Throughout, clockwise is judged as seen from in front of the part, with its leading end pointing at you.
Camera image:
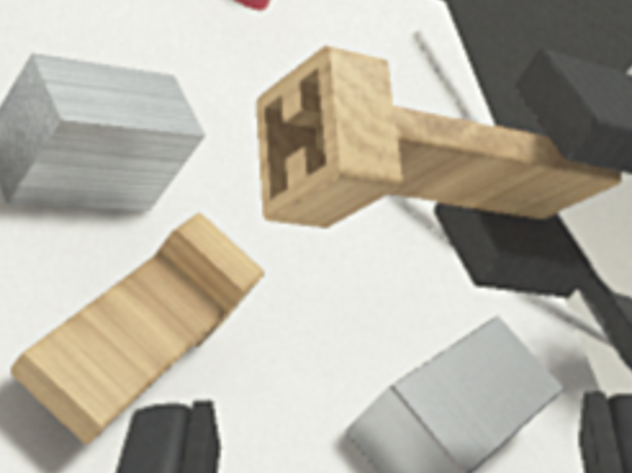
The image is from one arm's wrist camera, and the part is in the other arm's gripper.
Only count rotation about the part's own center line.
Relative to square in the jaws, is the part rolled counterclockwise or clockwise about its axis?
clockwise
